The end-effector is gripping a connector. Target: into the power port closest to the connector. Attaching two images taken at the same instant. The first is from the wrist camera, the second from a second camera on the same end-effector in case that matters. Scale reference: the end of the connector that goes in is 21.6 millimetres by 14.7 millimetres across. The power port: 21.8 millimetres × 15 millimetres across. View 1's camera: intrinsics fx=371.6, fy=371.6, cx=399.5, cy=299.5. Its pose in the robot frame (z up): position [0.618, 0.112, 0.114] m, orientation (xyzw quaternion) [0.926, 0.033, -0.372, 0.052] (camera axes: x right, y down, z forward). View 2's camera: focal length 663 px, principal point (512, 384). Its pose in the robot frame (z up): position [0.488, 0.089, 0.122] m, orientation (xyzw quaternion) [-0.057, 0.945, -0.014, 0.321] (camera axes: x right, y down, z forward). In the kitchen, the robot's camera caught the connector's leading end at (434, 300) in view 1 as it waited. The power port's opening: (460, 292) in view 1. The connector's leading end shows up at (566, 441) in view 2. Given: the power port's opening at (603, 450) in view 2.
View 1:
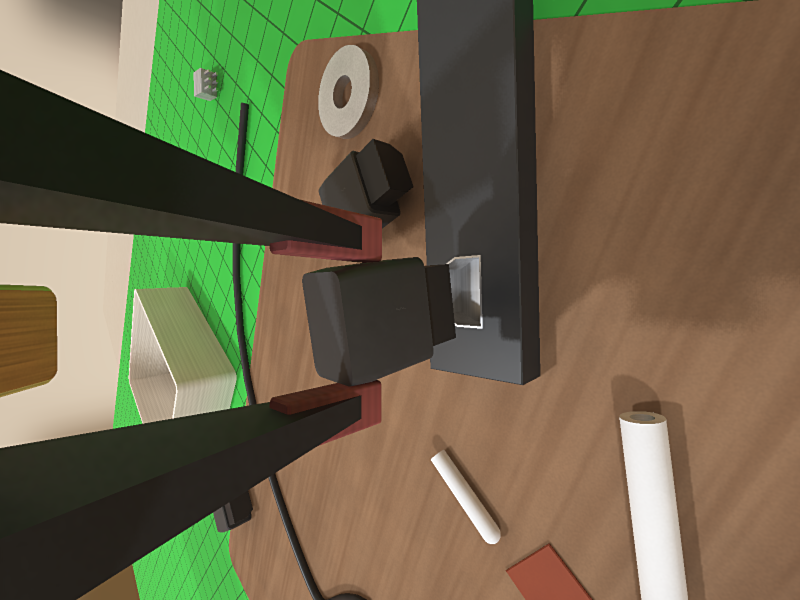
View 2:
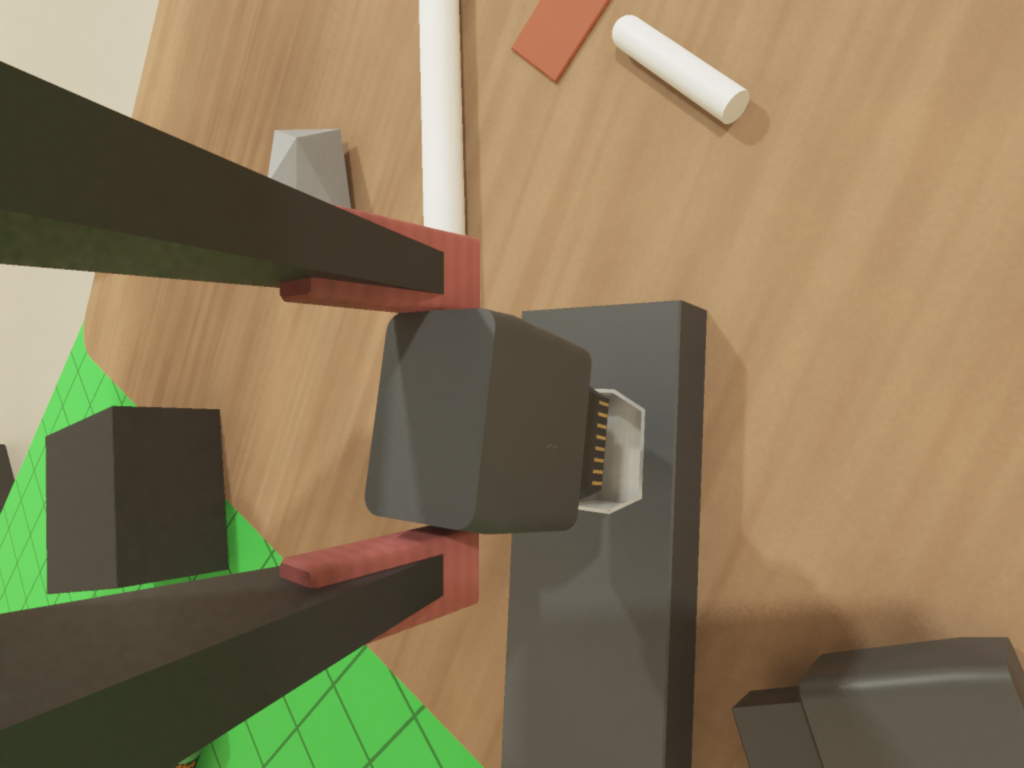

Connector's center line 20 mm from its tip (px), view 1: (383, 313)
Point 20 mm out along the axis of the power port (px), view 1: (420, 296)
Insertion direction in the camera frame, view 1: [0.69, -0.07, 0.72]
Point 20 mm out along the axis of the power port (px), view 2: (543, 452)
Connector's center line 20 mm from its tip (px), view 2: (503, 429)
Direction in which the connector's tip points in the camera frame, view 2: [0.53, 0.16, 0.83]
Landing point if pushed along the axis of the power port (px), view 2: (604, 440)
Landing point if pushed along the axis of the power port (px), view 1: (459, 297)
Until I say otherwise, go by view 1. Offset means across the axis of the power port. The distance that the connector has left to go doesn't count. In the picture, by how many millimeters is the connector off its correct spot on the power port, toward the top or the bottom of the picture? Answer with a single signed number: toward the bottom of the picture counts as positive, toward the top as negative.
+1.8 mm
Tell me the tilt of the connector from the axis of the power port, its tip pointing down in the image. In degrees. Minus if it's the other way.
-5
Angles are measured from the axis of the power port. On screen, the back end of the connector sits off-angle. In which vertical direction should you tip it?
Up
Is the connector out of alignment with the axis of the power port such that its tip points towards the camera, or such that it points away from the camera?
Towards
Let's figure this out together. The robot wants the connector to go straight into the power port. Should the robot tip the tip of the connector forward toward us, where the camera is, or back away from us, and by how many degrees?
Back away from us, 6 degrees.
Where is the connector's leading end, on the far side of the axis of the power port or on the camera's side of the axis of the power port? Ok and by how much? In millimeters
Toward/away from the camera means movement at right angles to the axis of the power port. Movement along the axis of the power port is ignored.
0.3 mm to the far side
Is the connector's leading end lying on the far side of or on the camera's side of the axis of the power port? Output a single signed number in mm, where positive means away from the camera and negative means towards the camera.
0.3
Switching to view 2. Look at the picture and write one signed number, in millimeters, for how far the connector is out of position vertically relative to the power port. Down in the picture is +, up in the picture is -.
-1.8 mm
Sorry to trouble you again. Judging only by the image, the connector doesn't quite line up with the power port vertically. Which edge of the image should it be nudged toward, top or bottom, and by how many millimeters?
Bottom, 1.8 mm
